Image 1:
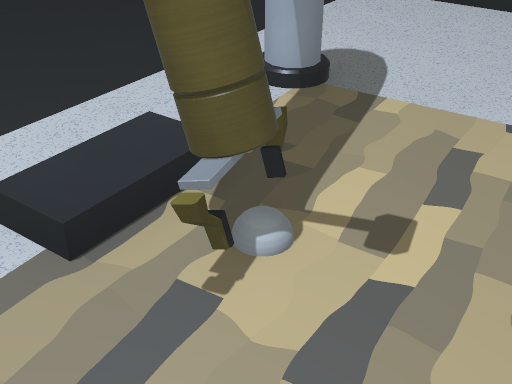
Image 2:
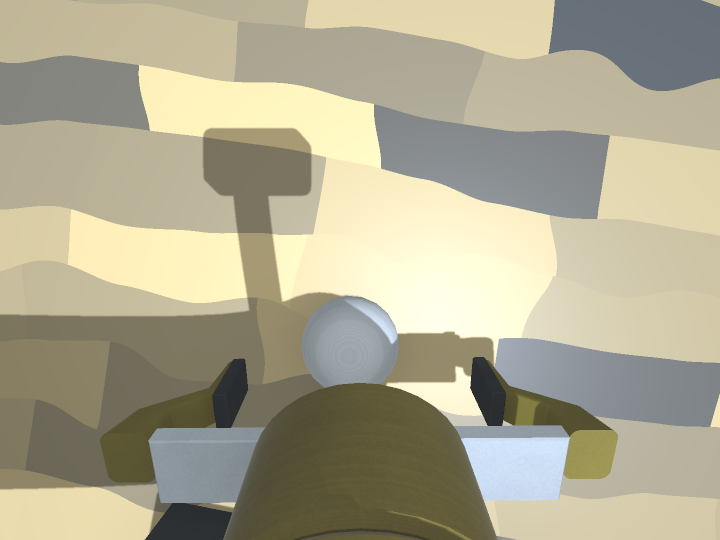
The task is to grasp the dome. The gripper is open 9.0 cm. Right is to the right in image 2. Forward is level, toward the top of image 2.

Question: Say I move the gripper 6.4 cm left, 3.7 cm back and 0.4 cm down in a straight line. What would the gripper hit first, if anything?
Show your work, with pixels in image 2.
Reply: Path of the gripper's tip: [359, 373] to [205, 458]
Height above the table: 2.6 cm to 2.2 cm
Nothing is in the way.
Answer: Nothing
